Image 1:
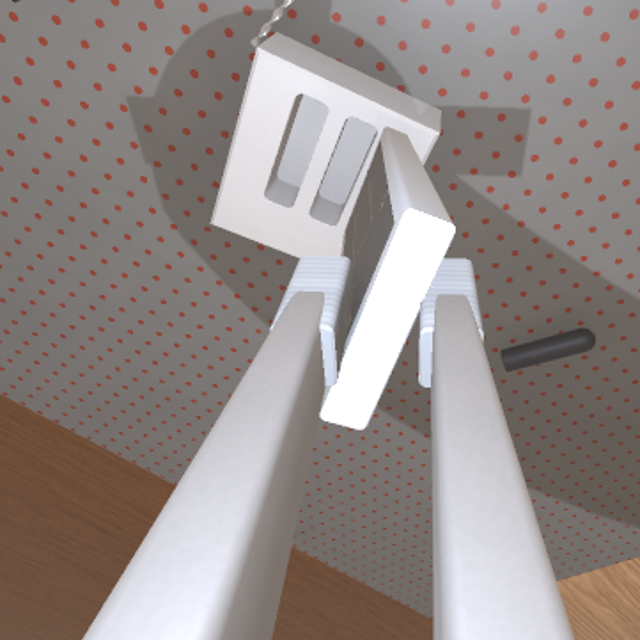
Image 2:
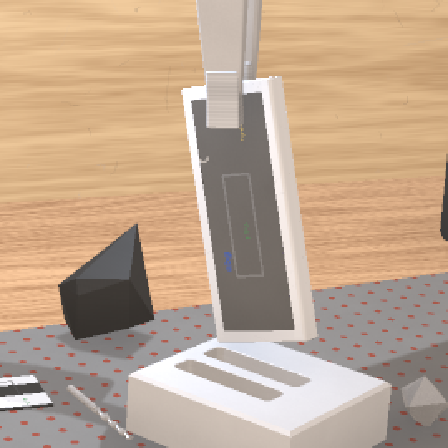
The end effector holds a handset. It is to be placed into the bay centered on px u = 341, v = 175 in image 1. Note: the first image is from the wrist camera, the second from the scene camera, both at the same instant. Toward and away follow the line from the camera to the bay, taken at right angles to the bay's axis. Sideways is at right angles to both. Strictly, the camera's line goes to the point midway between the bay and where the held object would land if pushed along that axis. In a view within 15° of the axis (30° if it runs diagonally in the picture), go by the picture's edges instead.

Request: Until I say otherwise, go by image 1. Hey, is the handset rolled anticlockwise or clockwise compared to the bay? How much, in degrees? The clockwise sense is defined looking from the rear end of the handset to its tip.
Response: Anticlockwise, 2.0°
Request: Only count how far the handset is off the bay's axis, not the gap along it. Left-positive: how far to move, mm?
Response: 13.7 mm
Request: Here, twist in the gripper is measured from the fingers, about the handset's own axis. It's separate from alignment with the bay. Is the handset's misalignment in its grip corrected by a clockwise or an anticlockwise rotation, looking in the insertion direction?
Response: Anticlockwise
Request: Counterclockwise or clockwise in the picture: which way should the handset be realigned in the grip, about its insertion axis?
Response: counterclockwise
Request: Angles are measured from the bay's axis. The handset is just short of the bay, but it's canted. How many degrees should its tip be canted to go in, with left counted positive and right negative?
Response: -3.2°
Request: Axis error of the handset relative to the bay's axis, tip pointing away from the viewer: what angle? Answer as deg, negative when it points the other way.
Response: 16.0
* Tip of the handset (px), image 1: (374, 186)
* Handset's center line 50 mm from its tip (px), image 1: (377, 227)
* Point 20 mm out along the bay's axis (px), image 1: (331, 200)
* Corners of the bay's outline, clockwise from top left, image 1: (347, 115), (379, 129), (335, 228), (307, 216)
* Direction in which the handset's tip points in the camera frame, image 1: [-0.10, -0.35, 0.93]
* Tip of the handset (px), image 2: (267, 339)
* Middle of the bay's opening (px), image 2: (256, 366)
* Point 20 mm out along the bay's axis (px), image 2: (260, 321)
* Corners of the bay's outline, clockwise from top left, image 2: (201, 353), (219, 345), (314, 379), (296, 387)
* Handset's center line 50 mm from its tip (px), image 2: (250, 222)
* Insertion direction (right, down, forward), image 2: [-0.05, 0.95, 0.30]
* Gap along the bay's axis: 6.6 mm
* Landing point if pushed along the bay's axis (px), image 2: (265, 354)
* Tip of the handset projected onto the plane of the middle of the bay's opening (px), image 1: (376, 178)
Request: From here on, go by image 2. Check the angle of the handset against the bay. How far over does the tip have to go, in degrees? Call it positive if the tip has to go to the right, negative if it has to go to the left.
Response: -12.2°
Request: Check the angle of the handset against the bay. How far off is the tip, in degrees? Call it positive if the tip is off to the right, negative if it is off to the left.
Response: +12.2°
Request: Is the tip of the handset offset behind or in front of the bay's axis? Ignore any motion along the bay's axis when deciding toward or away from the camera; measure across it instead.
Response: Behind
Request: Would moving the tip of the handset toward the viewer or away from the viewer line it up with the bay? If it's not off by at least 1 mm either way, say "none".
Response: Toward
